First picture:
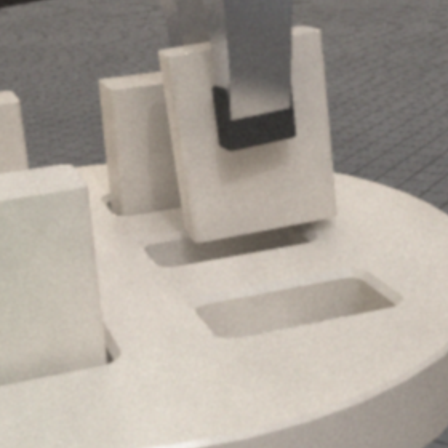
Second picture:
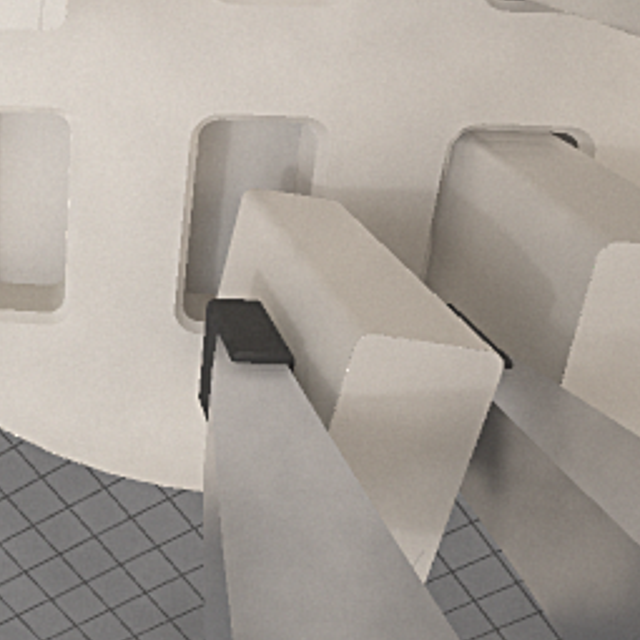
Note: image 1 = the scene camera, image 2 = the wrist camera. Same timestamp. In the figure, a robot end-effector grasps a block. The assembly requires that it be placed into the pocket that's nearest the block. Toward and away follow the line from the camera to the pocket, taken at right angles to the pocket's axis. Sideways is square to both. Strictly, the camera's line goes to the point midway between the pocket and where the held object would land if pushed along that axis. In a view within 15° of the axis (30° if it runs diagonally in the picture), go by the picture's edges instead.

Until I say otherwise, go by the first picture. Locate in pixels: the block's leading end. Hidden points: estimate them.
(259, 220)

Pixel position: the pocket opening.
(226, 239)

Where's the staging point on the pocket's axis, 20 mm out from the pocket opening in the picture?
(223, 166)

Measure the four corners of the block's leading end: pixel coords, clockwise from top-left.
(183, 225), (318, 199), (339, 216), (194, 243)

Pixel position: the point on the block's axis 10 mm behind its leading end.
(255, 185)

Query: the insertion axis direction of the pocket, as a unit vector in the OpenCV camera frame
[0.07, 0.91, 0.41]

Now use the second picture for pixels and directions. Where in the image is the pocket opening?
(249, 231)

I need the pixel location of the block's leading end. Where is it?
(268, 291)

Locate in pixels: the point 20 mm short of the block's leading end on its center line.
(307, 353)

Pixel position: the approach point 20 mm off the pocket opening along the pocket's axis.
(275, 291)

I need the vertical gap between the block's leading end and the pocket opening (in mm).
2 mm

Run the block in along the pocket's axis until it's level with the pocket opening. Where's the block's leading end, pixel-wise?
(266, 285)

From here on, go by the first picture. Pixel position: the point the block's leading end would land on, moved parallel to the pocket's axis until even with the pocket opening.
(259, 228)

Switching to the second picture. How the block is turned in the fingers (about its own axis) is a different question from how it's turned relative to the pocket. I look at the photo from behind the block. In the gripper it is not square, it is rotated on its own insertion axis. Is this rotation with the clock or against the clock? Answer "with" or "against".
with

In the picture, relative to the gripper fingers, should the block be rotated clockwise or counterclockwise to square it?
It should be rotated counterclockwise.

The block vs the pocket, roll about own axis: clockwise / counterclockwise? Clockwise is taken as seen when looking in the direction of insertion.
clockwise

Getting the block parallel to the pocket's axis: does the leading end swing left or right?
right

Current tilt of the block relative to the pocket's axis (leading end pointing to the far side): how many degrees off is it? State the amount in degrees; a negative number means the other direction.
1

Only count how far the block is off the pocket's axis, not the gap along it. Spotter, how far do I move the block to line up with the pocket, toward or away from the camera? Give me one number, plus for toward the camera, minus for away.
+12 mm

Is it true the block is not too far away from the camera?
No

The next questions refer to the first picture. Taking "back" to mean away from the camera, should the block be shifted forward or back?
forward

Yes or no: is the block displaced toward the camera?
No

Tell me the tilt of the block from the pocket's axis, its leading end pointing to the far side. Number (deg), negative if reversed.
-3

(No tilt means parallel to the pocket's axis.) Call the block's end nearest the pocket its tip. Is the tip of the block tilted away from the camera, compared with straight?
No
